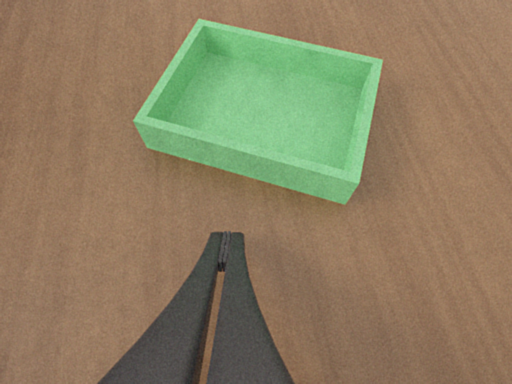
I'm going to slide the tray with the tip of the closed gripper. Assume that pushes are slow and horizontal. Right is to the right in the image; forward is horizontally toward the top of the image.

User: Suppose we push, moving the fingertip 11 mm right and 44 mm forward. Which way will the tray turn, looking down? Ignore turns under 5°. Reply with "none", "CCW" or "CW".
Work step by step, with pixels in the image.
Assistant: The push goes from (227, 235) to (257, 138).
In the image, it goes mostly up.
The center of mass is at (265, 108). Projected to the push's height, it's at (265, 102).
The push's line passes through the center of mass.
Pushing up, through the center of mass, slides it with almost no turn.
Answer: none

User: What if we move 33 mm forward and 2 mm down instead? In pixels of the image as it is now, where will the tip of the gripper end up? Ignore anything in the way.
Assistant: (231, 163)

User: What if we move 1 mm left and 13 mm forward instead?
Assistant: (225, 204)
